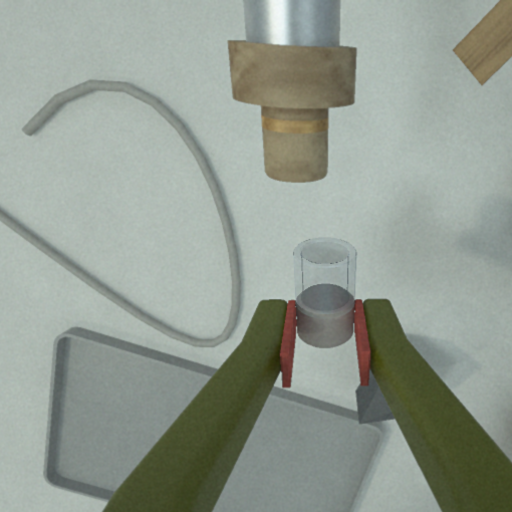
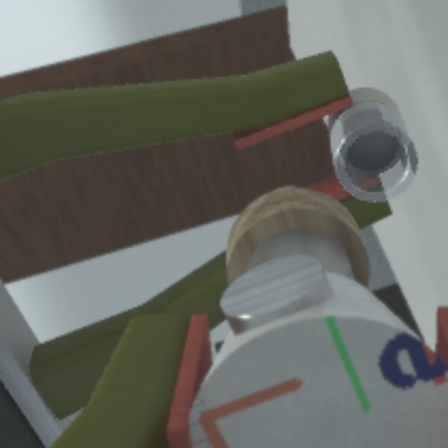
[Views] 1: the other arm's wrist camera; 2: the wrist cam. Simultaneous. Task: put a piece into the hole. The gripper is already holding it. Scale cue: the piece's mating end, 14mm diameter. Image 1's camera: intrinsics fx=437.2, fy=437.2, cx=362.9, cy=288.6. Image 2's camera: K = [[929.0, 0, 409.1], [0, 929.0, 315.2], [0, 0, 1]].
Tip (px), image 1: (296, 173)
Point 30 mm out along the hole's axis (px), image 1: (324, 150)

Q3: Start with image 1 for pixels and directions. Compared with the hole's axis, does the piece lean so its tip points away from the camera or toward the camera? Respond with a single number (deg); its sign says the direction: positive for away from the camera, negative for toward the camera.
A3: -3
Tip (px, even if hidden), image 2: (289, 218)

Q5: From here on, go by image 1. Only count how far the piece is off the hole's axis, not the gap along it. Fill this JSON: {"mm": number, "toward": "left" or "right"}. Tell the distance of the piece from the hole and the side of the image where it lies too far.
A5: {"mm": 6.9, "toward": "left"}

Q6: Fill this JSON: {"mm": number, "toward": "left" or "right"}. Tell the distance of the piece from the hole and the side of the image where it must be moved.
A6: {"mm": 6.9, "toward": "right"}
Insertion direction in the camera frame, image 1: [-0.04, 0.84, 0.54]

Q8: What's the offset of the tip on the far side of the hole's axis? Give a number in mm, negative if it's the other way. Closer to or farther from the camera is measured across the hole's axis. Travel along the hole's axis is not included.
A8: -19.3

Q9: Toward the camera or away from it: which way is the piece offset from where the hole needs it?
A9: Toward
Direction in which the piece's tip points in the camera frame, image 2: [-0.18, -0.48, 0.86]
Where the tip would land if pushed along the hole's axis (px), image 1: (301, 285)
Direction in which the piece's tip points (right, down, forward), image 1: [-0.05, 0.86, 0.50]
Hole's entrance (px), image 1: (325, 250)

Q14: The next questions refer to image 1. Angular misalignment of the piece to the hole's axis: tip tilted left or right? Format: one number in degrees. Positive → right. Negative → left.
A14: -1
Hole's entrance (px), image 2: (376, 163)
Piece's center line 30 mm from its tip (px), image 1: (292, 17)
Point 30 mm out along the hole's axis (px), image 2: (391, 214)
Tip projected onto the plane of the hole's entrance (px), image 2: (286, 167)
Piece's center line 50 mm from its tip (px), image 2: (312, 345)
